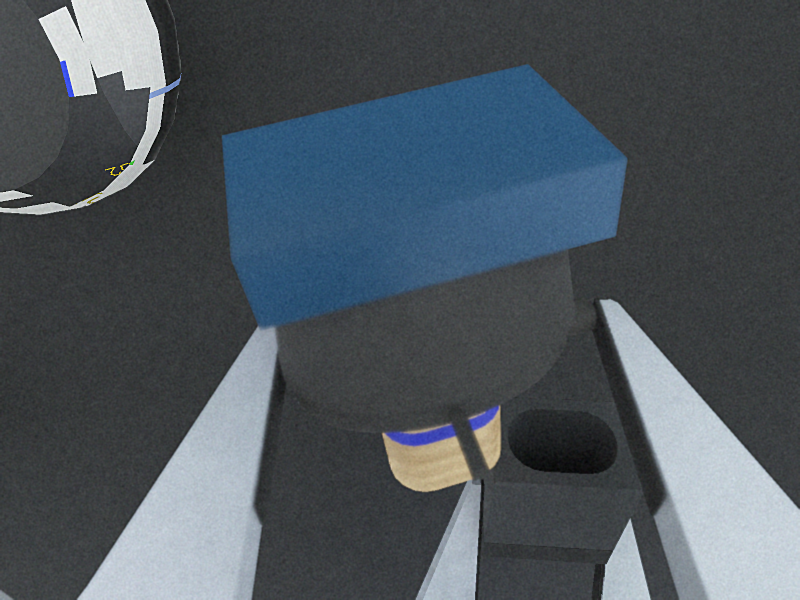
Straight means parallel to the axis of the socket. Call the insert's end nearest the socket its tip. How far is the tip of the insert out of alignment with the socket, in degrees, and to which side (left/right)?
6 degrees, right

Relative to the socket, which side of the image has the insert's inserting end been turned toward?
Right

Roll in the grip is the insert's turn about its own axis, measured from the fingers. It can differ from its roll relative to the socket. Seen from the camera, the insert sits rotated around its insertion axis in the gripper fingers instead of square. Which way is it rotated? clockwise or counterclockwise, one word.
counterclockwise

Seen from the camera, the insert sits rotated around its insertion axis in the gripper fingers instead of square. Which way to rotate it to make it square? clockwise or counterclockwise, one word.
clockwise

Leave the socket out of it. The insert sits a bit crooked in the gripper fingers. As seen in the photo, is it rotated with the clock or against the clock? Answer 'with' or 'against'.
against

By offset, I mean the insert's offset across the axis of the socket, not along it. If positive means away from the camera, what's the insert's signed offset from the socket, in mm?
-10 mm

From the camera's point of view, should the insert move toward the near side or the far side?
Toward the far side.

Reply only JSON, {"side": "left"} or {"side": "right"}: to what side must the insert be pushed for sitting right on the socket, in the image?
{"side": "right"}

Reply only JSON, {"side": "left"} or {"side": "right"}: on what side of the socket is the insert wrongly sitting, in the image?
{"side": "left"}

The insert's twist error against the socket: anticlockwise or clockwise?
The twist error is anticlockwise.

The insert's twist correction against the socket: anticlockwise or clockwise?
The twist correction is clockwise.

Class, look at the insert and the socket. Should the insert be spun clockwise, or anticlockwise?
clockwise
